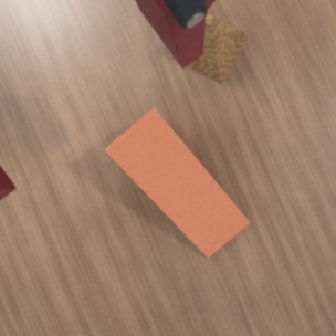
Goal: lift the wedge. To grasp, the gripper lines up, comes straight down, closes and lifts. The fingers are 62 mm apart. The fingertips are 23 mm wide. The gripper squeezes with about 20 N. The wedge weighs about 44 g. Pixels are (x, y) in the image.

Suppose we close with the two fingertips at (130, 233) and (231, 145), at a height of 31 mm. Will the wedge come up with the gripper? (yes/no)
no
